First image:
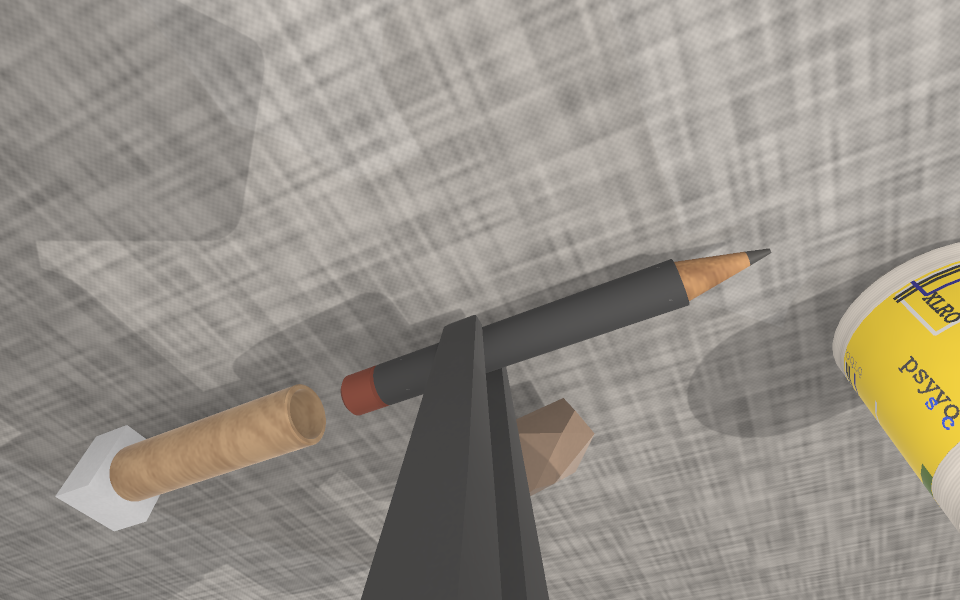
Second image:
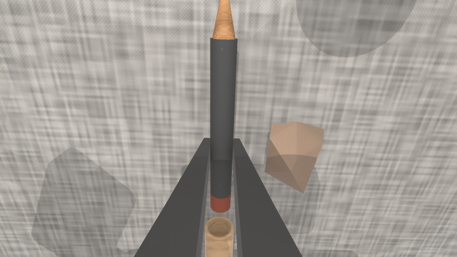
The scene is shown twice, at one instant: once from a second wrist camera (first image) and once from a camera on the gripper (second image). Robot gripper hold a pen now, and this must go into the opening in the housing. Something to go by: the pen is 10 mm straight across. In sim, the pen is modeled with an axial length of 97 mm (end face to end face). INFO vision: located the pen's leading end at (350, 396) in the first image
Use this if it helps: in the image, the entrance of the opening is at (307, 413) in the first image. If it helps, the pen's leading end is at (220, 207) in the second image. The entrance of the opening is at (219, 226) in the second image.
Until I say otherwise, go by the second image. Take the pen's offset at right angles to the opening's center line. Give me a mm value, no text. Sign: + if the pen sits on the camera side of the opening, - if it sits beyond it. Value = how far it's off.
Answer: -1.1

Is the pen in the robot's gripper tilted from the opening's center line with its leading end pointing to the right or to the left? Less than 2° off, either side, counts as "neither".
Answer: neither

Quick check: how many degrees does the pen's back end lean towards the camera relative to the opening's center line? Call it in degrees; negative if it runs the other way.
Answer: 0

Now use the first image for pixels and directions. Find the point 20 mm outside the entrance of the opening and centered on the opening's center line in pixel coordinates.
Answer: (377, 389)

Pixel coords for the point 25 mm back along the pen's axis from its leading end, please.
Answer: (442, 364)

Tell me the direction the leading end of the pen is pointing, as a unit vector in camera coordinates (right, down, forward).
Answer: [-0.90, 0.34, 0.27]

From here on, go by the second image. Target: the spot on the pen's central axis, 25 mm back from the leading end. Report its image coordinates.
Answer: (221, 164)

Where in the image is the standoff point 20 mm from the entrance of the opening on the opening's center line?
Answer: (220, 196)

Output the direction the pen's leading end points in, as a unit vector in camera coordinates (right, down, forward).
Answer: [-0.03, 0.91, 0.42]

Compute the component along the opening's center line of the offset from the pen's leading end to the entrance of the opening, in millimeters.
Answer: 12.2

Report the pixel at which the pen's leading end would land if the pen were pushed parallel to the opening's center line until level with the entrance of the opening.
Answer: (219, 225)

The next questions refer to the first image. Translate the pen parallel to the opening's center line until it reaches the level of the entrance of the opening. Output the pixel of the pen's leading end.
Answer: (309, 410)
